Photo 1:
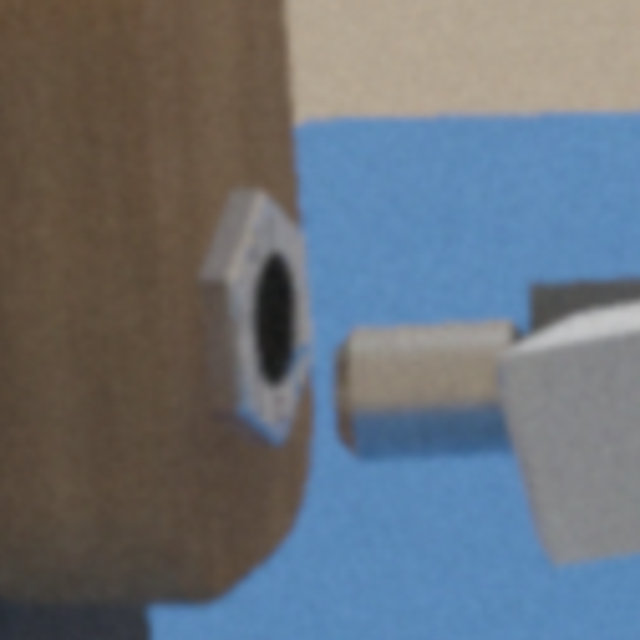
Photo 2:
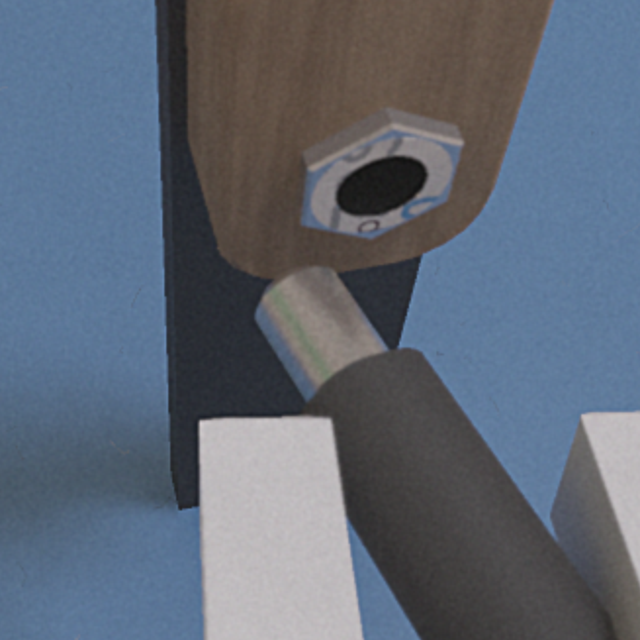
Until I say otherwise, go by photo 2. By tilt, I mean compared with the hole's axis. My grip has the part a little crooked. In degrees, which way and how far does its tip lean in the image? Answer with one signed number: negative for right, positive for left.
13°
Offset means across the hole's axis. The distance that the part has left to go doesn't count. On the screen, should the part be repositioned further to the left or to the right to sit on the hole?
It should be repositioned further to the right.
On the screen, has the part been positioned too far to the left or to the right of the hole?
It has been positioned too far to the left.
